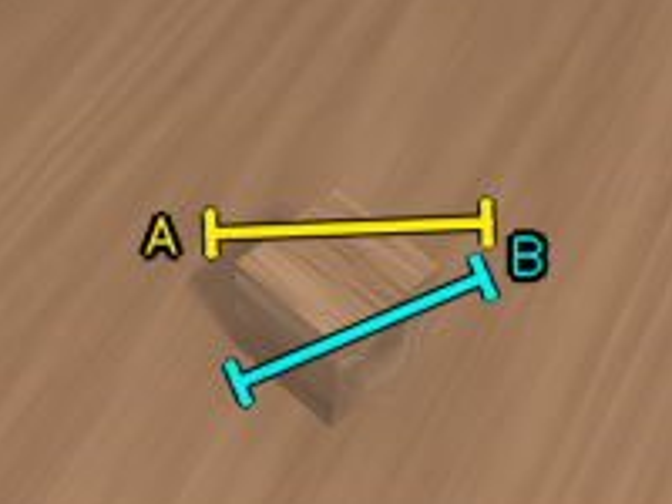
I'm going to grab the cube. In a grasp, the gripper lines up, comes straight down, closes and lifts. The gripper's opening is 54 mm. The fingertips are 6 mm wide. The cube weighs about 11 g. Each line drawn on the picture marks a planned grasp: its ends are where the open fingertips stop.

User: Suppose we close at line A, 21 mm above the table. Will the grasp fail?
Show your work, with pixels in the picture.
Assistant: Open fingertips: (210, 233) and (487, 222)
Way in: clear.
The fingers overlap it by 6 mm from their tips.
They meet a corner or a slope.
That's too steep for friction to hold.
Answer: Yes
